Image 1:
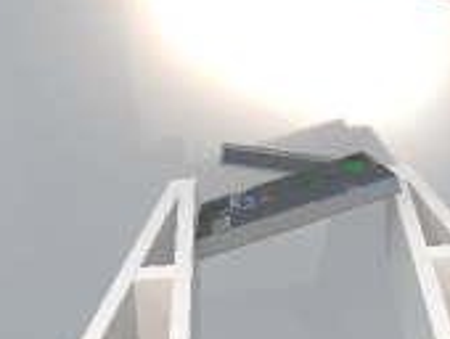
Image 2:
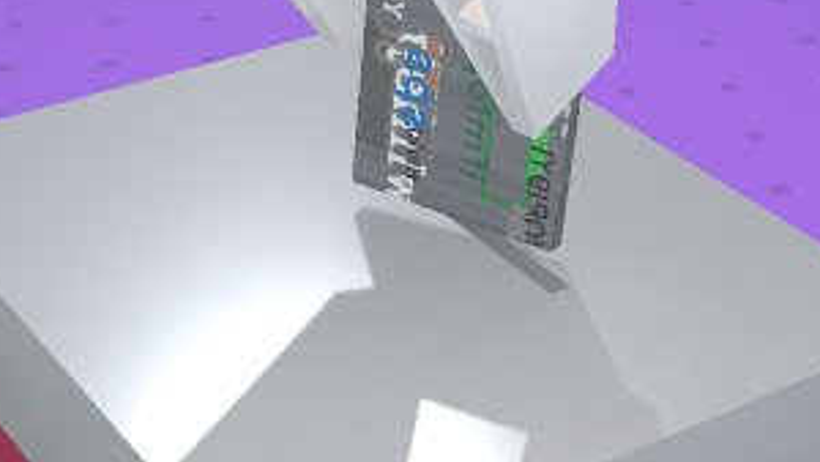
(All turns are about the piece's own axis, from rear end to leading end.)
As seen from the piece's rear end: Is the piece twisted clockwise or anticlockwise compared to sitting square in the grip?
Anticlockwise
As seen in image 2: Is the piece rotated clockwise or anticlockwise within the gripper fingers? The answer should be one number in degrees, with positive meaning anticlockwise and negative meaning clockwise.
14
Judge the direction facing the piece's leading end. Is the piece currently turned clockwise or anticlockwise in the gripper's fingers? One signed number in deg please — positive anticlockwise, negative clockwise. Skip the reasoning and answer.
-14
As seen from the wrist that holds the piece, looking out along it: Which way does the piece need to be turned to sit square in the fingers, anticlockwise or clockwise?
Clockwise
